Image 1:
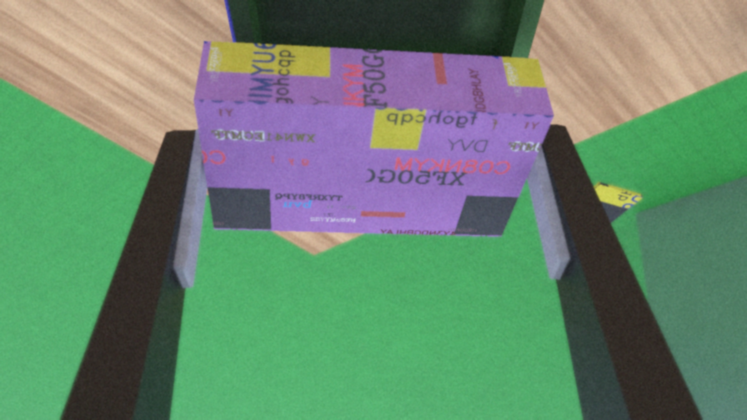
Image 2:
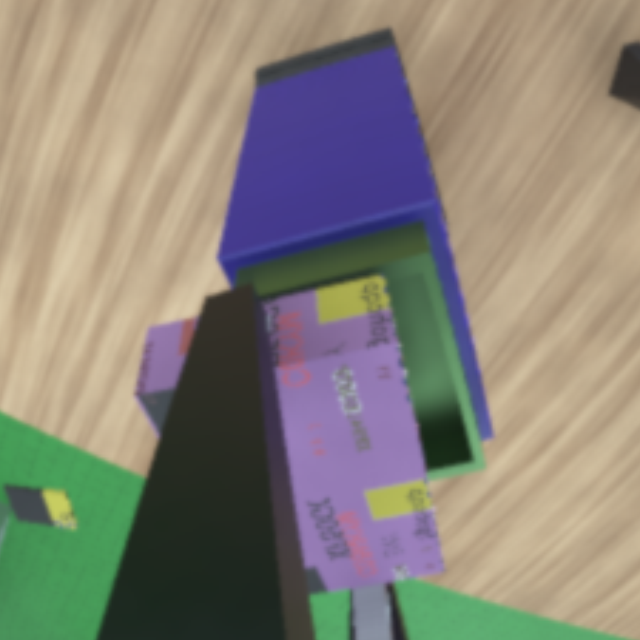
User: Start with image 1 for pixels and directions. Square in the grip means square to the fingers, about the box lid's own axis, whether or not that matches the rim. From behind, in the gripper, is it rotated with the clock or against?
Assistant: with
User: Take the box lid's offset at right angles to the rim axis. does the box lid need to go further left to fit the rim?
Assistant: no
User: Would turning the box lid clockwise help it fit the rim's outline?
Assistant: No.
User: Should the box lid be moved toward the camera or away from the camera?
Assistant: toward the camera
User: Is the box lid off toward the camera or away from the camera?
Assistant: away from the camera
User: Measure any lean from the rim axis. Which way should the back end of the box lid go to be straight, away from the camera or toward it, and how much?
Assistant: Away from the camera, 4 degrees.
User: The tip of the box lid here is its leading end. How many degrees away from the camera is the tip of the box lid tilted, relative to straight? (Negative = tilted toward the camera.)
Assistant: 4°
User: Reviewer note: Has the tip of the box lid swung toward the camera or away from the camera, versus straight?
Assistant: The tip has swung 4° away from the camera.
